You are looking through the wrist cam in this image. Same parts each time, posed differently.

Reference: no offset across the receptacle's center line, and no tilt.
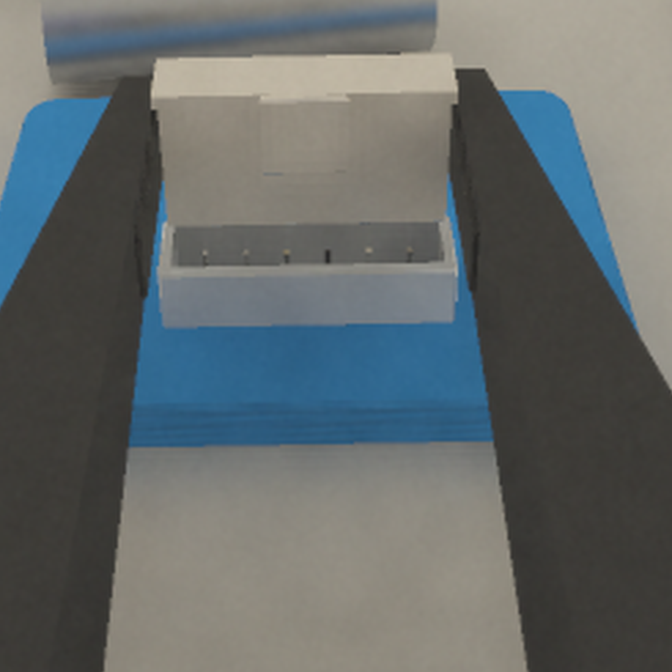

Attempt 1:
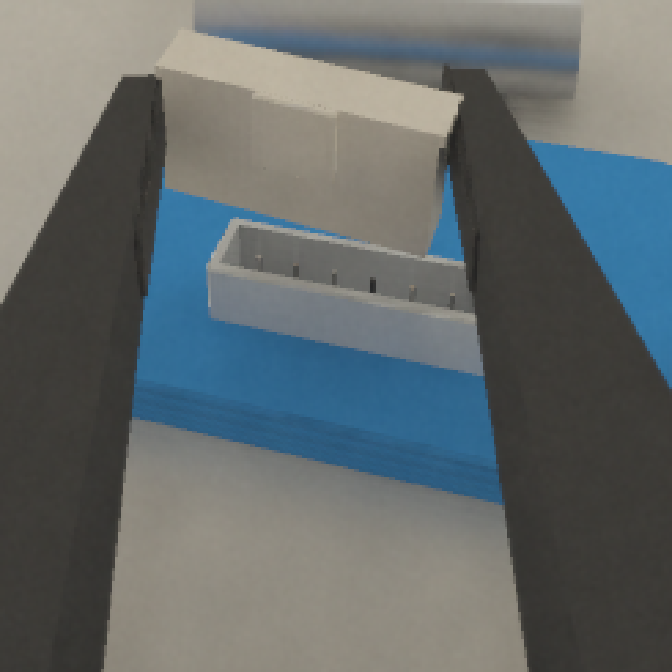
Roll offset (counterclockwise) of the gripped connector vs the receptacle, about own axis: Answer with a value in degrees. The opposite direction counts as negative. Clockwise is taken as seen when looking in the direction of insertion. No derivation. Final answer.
-2
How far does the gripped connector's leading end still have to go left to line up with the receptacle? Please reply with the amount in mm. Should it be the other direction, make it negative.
-7.6
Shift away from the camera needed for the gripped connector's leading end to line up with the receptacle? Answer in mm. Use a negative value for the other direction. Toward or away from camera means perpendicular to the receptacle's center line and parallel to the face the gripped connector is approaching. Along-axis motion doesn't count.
0.7
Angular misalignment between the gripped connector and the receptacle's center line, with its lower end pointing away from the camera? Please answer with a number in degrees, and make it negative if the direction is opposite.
4

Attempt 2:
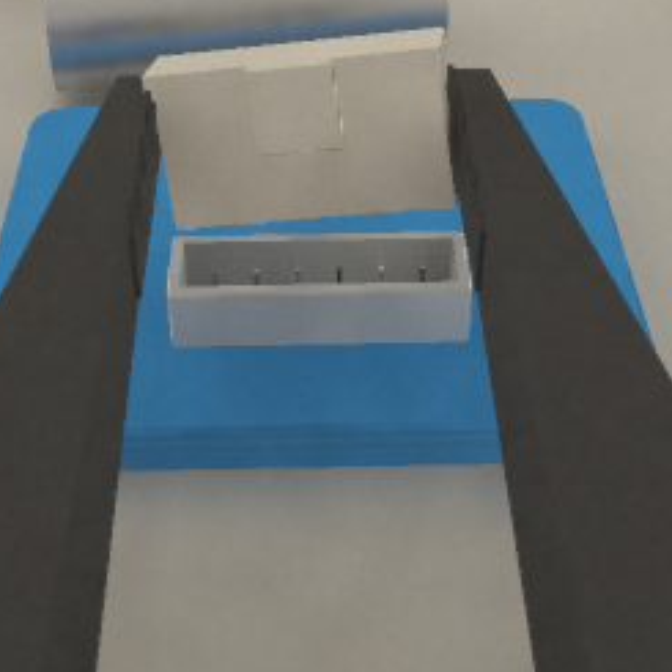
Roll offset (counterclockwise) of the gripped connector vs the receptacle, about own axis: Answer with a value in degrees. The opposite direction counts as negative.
-8
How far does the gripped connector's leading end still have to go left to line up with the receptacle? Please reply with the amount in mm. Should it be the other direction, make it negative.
0.0
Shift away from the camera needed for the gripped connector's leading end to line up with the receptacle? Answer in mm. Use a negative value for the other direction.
-0.2
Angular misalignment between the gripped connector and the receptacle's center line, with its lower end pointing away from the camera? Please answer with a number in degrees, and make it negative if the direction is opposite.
-18

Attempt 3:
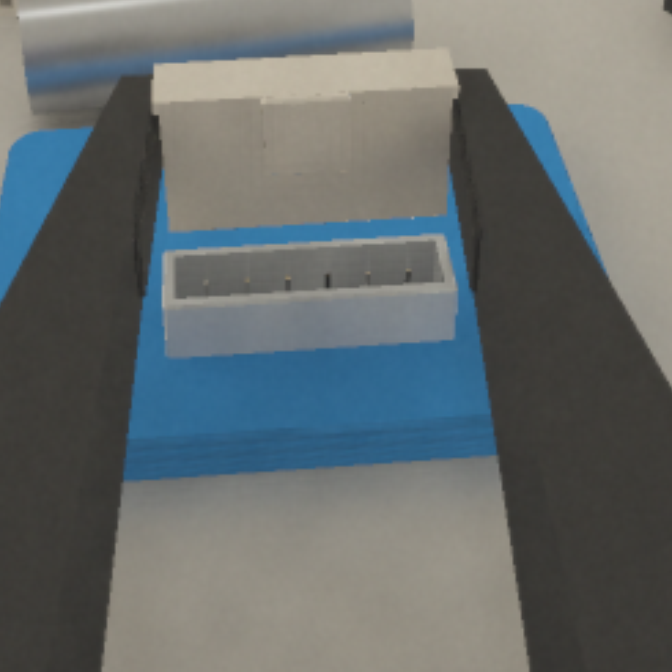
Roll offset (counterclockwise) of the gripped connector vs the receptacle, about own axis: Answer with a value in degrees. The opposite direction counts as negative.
0
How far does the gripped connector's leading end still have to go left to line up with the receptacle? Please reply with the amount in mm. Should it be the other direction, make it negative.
0.0
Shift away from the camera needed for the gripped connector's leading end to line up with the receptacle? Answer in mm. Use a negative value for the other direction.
0.0
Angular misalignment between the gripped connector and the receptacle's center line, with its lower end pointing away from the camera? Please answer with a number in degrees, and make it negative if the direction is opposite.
0

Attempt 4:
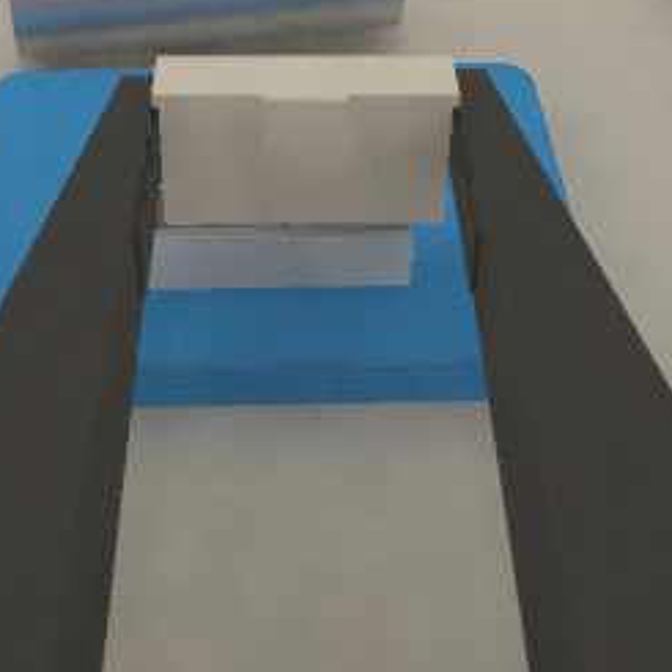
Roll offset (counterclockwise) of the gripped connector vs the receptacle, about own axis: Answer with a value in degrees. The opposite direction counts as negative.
0
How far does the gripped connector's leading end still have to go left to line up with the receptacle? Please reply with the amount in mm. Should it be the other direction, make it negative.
5.8
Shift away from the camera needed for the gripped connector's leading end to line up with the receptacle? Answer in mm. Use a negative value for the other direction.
3.5
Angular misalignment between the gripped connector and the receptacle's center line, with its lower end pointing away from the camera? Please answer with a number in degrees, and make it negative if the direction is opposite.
0
